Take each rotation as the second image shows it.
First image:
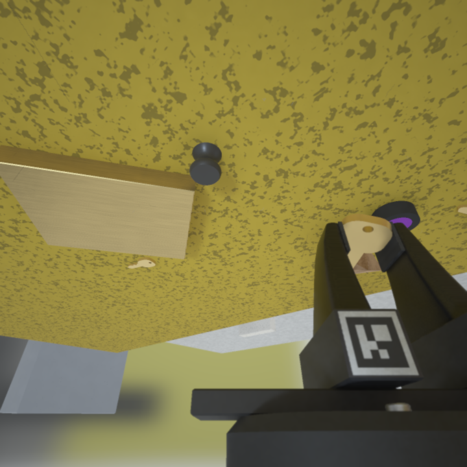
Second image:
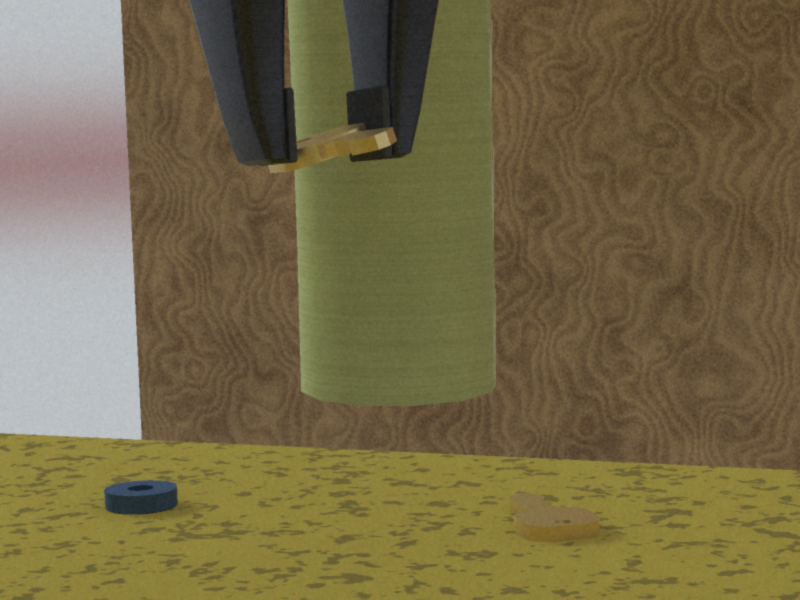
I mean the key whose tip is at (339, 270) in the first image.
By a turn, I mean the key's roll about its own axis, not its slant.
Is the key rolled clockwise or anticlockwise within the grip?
anticlockwise

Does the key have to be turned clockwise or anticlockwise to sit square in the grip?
clockwise
